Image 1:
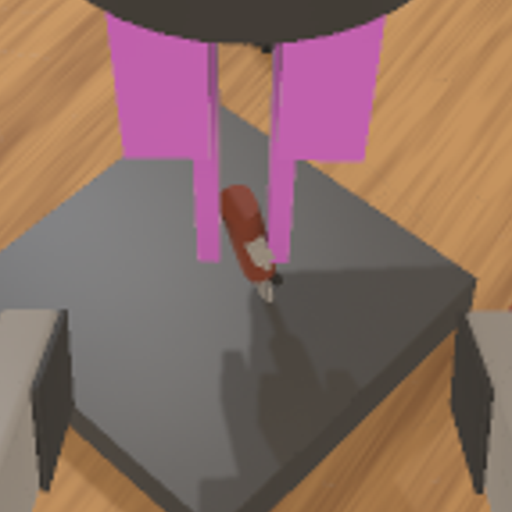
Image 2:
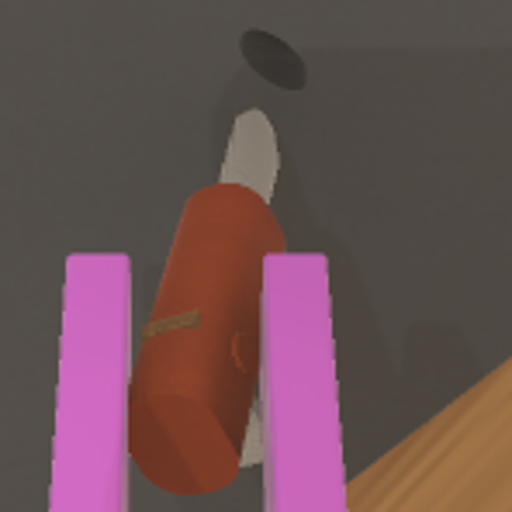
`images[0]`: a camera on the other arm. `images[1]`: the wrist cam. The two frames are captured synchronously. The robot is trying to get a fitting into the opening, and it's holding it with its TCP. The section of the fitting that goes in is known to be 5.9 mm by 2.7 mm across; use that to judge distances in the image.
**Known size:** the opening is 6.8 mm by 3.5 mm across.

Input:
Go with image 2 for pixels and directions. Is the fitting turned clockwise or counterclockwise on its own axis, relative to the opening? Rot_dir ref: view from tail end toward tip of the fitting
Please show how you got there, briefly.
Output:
Across its tip, its midline runs from (252, 128) to (270, 123)
Matched to the opening, that would run from (254, 131) to (268, 121)
So it's rolled about 21° clockwise
=> clockwise
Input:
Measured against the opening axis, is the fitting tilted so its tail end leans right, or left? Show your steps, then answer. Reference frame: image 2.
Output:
Tip at (261, 126)
30 mm back along its center line: (196, 375)
If it were straight, that would be at (252, 348)
The difference has a component of 55.6 px left
At about 14.59 px/mm, that's 55.6 / 14.59 = 3.8 mm
Its tail end leans asin(3.8 / 30) = 7° that way, so its tip points right
=> left
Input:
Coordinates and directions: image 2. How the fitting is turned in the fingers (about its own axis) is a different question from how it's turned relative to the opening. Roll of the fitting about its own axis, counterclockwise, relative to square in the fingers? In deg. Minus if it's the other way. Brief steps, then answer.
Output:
Across its tip, its midline runs from (252, 128) to (270, 123)
Square in the fingers, that would run from (251, 125) to (271, 127)
So it's rolled about 27° counterclockwise
=> 27
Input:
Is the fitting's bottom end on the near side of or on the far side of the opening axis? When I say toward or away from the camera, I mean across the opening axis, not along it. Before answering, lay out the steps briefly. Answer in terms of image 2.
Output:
Image 2: tip at (261, 126), opening at (274, 60)
Image 1: tip at (267, 296), opening at (271, 275)
Let g be the gap along the axis, d the offset away from image 2's camera, and s the offset to the right in image 2
s ≈ -0.8 mm
In image 2 it looks 5.3 mm out along the axis: 0.48 g + 0.88 d = 5.3
In image 1 it looks -4.6 mm out along the axis: 0.58 g - 0.81 d - 0.04 s = -4.6
Solving: g = 0.2 mm, d = 5.9 mm
=> far side
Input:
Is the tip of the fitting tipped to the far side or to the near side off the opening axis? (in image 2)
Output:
near side
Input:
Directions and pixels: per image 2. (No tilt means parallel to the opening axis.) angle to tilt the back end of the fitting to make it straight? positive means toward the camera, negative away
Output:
+5°
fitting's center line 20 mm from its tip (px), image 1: (252, 249)
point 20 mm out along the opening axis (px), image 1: (268, 220)
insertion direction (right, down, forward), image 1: [0.01, 0.55, 0.84]
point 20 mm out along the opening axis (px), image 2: (269, 195)
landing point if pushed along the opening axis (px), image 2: (261, 124)
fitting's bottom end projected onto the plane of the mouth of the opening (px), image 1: (267, 297)
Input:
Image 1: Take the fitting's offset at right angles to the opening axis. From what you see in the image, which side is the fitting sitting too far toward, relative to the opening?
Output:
The left
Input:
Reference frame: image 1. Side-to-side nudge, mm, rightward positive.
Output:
1.1 mm
